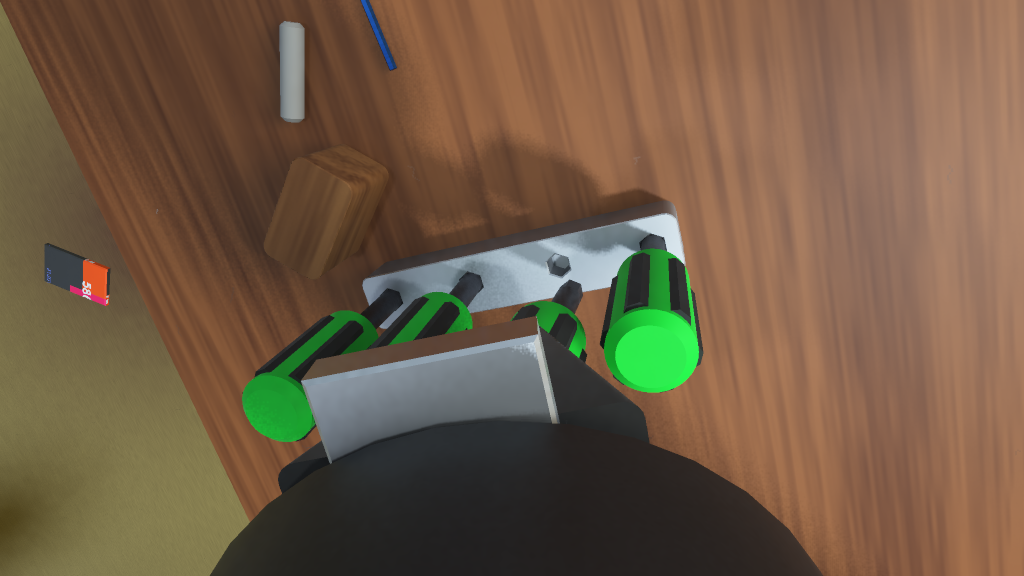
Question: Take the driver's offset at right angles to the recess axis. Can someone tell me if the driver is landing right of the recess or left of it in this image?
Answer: It's landing right of it.

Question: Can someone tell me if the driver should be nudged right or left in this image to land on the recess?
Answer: It should be nudged left.

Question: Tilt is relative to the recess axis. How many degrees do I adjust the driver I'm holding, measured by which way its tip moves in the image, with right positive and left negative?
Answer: -3°

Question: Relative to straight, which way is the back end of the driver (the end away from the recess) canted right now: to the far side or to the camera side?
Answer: Camera side

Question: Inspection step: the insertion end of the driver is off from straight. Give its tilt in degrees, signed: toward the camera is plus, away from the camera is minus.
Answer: -4°

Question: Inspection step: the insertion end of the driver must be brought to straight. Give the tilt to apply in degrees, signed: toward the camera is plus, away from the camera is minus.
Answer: 4°
